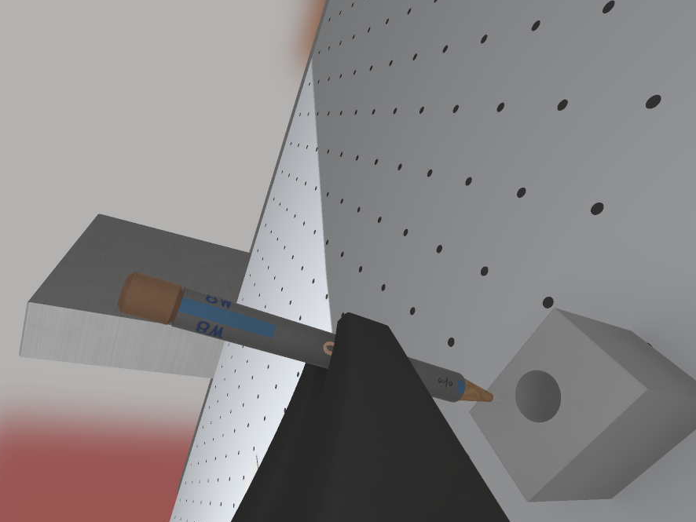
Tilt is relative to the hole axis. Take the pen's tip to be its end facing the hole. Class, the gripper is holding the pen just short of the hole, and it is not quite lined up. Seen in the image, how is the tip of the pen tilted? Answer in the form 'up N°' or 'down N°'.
down 6°
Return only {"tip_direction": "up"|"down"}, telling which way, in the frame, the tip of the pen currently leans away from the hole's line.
{"tip_direction": "down"}
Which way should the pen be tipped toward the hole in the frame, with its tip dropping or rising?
rising
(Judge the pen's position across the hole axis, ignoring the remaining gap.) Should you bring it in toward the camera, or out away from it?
In toward the camera
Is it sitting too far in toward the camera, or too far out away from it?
Too far out away from it
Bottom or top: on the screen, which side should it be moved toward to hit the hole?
top
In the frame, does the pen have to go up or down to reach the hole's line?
It has to go up in the frame.
